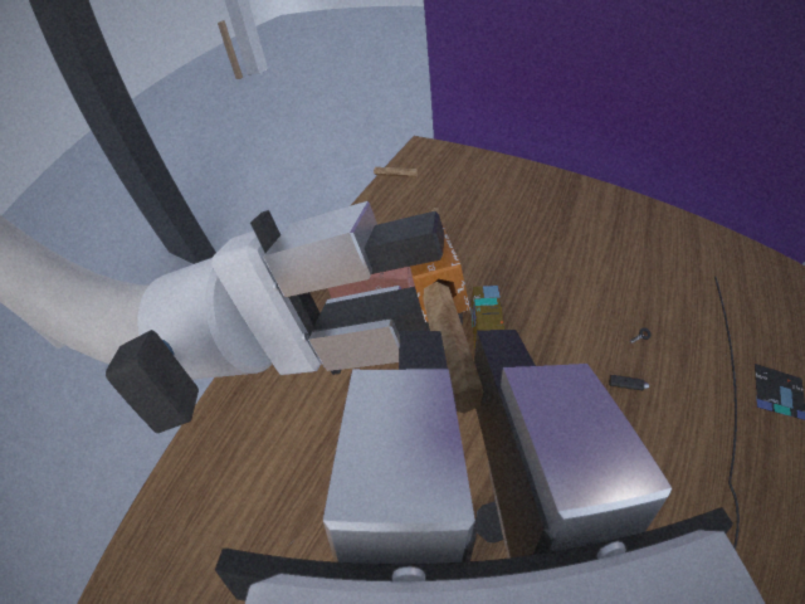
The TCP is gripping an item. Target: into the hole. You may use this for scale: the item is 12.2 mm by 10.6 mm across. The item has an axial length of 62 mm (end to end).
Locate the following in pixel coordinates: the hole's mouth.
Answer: (441, 292)
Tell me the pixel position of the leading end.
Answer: (435, 293)
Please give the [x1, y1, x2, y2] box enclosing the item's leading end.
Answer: [424, 282, 447, 303]
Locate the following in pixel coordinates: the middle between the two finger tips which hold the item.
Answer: (456, 359)
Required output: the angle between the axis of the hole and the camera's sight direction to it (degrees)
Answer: 33°
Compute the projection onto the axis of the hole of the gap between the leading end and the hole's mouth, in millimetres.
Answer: 0.1 mm
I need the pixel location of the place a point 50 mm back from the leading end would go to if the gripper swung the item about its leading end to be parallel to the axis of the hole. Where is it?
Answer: (458, 375)
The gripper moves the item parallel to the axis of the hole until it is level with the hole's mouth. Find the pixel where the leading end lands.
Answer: (435, 293)
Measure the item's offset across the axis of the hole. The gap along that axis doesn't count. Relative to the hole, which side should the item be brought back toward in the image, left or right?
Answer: Right
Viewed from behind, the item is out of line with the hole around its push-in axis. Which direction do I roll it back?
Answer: Counterclockwise
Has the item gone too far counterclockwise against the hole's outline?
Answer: No
